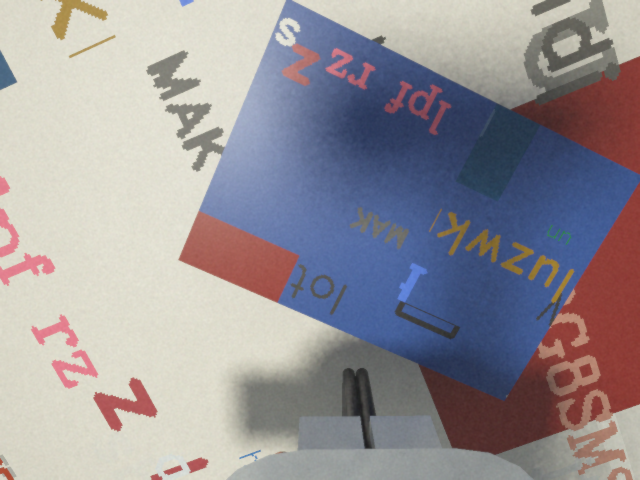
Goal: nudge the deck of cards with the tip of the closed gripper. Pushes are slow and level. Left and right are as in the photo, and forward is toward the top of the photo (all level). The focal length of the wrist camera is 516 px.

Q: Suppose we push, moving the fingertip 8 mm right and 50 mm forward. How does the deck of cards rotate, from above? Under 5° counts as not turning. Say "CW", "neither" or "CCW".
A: neither
